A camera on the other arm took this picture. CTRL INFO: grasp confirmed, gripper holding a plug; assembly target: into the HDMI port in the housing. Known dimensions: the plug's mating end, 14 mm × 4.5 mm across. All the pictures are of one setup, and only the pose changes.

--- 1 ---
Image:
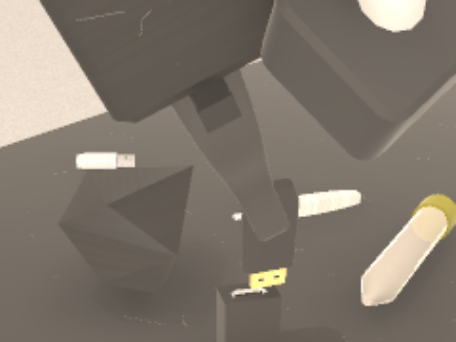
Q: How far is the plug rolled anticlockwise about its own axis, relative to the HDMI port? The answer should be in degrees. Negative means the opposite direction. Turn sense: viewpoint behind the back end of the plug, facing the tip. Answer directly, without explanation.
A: +2

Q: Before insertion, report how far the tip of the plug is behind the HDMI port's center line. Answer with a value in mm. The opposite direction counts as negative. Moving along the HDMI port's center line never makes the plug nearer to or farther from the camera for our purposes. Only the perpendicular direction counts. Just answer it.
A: +2

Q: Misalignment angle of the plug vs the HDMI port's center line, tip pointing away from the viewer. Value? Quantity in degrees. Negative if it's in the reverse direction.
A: +11

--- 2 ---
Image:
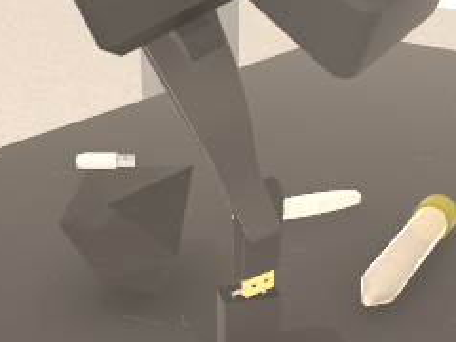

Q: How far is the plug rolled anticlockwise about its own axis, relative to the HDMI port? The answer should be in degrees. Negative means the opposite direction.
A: +24

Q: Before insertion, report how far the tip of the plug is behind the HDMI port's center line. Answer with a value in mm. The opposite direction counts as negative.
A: +1

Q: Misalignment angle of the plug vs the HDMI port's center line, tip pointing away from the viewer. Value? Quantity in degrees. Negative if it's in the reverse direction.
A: +2
